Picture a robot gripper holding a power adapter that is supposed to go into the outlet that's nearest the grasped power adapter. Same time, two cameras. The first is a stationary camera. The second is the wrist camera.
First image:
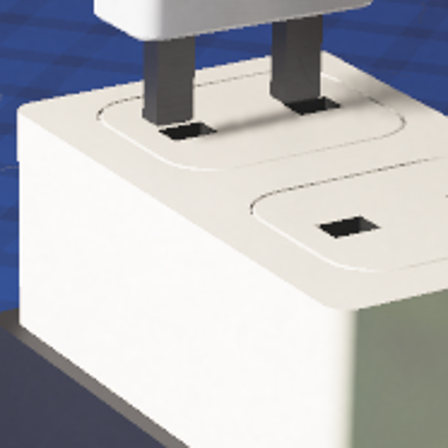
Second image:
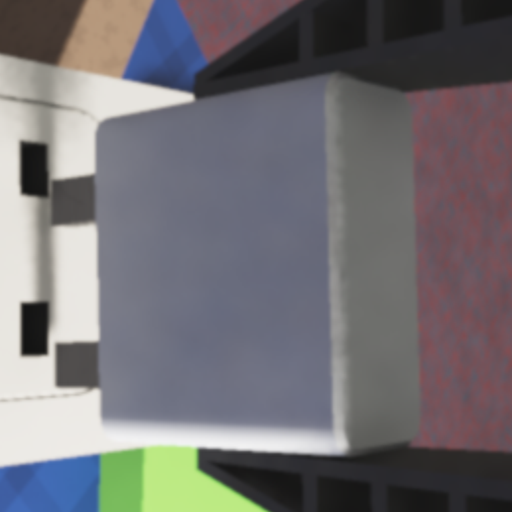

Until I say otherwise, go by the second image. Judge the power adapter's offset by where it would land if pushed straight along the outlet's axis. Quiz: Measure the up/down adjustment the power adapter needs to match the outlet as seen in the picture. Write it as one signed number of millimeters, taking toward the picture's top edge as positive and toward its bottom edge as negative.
+5 mm

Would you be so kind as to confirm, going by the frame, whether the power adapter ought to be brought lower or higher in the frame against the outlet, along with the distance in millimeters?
Higher, 5 mm

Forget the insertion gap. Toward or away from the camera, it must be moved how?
Toward the camera
